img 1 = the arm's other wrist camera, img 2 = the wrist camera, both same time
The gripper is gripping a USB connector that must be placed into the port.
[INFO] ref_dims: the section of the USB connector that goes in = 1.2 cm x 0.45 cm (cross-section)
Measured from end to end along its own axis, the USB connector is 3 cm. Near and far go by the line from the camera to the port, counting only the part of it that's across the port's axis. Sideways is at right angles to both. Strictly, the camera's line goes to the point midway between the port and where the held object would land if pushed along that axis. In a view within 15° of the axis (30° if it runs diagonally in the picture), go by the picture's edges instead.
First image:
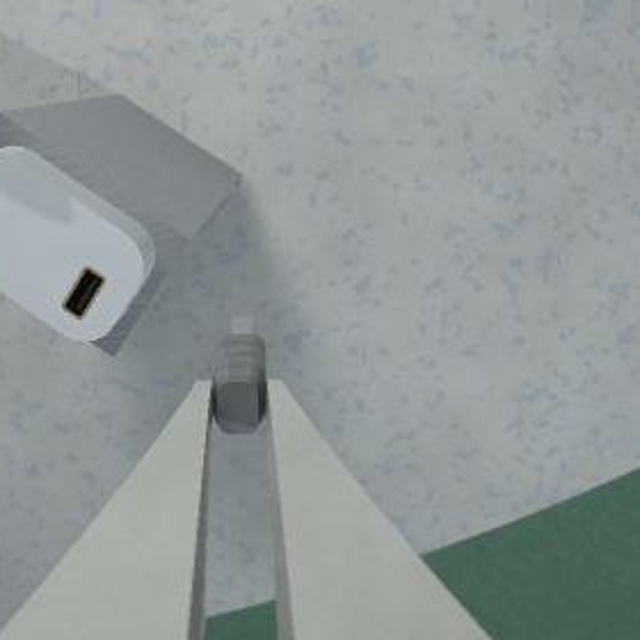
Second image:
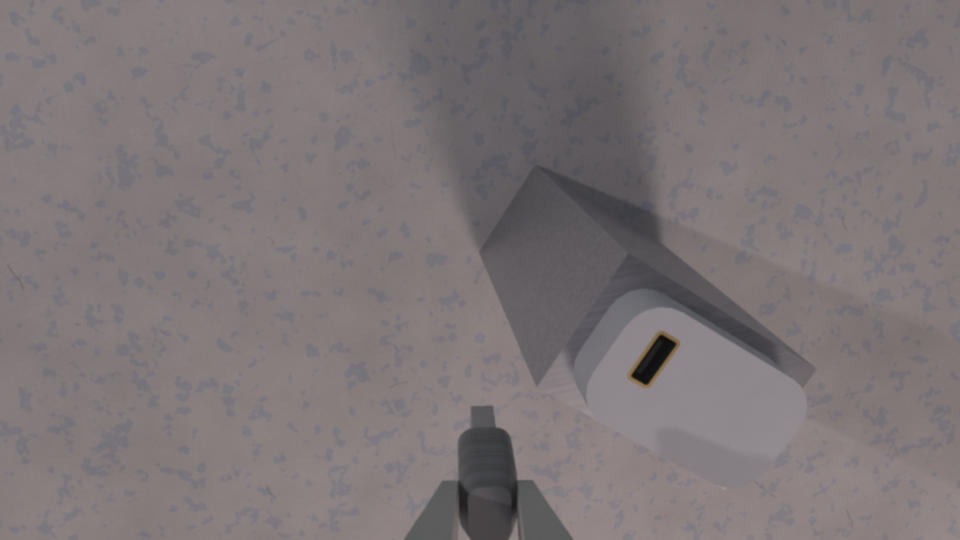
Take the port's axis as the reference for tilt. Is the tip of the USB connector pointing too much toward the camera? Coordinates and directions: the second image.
No
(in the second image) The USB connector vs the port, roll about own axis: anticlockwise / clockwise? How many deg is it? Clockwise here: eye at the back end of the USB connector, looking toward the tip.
anticlockwise, 33°
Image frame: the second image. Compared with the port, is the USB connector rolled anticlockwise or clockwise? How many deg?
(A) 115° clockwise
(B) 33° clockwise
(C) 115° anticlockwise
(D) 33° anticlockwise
D
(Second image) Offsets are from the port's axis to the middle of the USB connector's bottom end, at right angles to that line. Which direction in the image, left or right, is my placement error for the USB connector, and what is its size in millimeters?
Left, 40.2 mm
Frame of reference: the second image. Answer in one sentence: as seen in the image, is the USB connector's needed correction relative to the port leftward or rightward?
Its needed correction is rightward.
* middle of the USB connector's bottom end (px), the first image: (243, 343)
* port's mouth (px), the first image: (83, 293)
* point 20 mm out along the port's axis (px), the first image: (57, 316)
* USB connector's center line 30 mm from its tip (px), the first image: (237, 408)
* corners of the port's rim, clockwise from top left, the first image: (86, 268), (103, 279), (80, 317), (63, 306)
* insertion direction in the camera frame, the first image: [0.13, -0.15, 0.98]
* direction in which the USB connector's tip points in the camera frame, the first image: [0.05, -0.19, 0.98]
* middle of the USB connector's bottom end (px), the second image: (482, 433)
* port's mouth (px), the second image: (653, 359)
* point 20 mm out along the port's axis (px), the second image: (683, 397)
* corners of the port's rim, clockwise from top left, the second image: (660, 333), (677, 343), (647, 386), (629, 376)
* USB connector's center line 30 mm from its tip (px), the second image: (489, 515)
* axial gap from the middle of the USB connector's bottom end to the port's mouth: 30.6 mm
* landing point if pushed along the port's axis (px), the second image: (466, 369)
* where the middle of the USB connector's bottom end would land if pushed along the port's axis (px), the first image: (257, 300)
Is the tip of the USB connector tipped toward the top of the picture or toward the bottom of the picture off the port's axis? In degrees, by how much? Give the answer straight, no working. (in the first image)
up, 3°
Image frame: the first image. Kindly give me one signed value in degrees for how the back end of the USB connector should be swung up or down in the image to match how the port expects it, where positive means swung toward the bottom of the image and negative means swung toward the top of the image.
-3°
